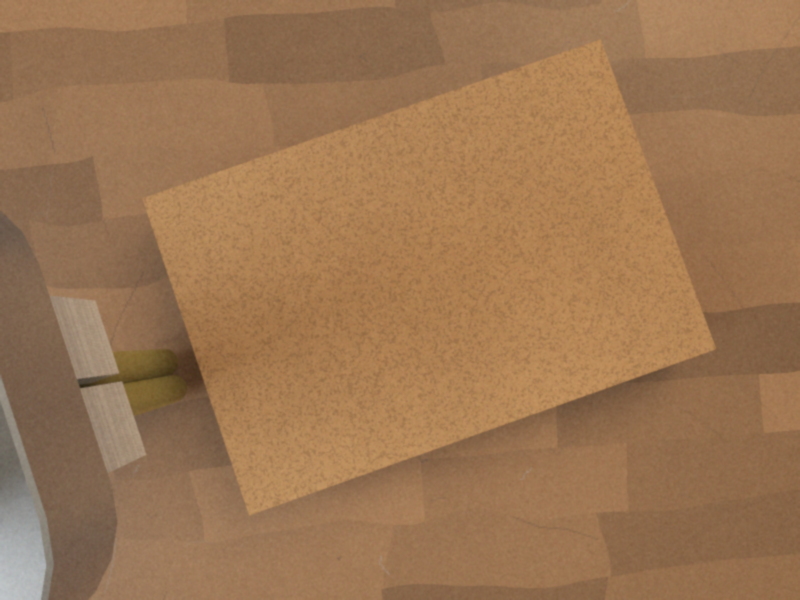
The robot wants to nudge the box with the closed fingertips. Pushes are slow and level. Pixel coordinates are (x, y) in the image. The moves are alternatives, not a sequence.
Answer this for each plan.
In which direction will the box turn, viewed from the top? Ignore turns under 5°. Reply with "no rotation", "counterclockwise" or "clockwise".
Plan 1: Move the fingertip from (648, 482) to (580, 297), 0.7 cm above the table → counterclockwise
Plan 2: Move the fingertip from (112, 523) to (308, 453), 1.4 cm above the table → counterclockwise
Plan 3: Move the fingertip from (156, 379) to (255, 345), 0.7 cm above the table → no rotation
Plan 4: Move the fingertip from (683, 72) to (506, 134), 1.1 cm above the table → counterclockwise
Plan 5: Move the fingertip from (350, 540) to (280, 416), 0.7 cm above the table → clockwise
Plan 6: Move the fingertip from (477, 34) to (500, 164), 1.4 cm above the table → clockwise
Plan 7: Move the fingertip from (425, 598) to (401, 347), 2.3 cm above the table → clockwise
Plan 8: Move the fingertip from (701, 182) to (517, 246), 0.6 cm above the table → no rotation
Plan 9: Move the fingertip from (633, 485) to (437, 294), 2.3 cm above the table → no rotation
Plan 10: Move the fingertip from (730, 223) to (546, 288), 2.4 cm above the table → clockwise
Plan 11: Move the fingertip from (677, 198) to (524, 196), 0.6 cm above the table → counterclockwise
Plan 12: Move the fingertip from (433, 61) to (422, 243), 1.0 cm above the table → no rotation
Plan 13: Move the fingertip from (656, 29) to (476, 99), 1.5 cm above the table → counterclockwise
